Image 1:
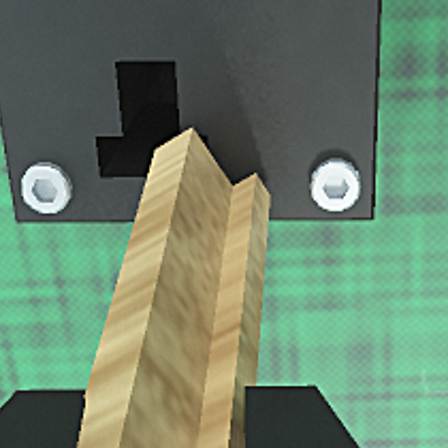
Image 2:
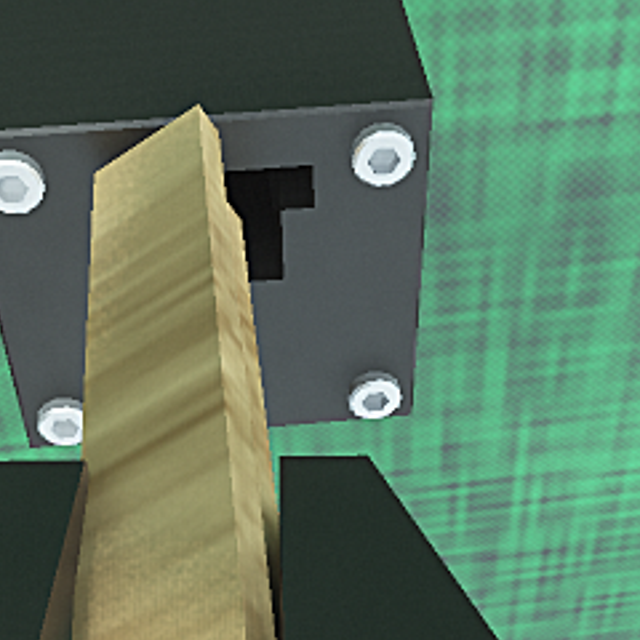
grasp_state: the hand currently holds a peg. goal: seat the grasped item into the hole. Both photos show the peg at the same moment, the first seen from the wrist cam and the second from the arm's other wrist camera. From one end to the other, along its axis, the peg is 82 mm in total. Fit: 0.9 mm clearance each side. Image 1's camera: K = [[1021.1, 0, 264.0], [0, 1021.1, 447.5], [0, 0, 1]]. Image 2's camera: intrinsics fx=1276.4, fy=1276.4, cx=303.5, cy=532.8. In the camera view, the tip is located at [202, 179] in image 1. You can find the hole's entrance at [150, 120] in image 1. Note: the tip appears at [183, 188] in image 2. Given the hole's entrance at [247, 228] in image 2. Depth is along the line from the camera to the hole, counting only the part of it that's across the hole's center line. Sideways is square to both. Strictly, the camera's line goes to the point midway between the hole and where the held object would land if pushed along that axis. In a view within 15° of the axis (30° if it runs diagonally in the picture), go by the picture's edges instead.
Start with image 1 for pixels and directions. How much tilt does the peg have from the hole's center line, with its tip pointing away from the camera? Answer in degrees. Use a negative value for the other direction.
-6

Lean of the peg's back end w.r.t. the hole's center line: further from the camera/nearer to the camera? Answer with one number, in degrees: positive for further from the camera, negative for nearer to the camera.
6
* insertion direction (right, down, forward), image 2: [-0.11, -0.76, 0.64]
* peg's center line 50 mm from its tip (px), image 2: [201, 484]
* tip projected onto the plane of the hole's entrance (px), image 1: [203, 174]

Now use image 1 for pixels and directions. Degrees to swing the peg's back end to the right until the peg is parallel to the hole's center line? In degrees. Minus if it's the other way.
-3

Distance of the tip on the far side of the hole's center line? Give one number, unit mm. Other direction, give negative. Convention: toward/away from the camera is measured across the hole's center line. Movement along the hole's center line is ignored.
4

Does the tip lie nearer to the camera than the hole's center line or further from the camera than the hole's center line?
further
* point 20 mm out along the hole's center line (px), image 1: [126, 165]
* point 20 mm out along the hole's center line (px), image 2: [262, 344]
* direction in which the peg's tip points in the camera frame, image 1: [0.04, -0.64, 0.77]
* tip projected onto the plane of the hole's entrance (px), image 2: [182, 176]
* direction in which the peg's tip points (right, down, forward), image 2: [-0.10, -0.67, 0.74]

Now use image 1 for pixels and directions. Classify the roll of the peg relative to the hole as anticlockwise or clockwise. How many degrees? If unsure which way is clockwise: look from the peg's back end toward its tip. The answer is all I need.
anticlockwise, 30°

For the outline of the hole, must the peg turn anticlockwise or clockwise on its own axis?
clockwise

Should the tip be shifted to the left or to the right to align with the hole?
left

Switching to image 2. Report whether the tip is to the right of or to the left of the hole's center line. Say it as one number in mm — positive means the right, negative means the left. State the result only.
-7

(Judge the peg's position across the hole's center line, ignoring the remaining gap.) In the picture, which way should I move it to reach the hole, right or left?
right
